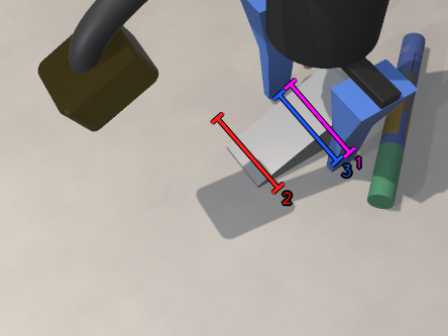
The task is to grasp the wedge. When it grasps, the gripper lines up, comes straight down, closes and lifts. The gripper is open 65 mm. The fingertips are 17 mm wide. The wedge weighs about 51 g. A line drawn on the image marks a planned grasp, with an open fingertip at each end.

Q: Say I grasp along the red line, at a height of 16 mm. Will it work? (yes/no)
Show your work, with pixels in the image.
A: Open fingertips: [217, 118] and [278, 188]
Way in: clear.
Between the pads: nothing. They close 8 mm short of it.
Answer: no
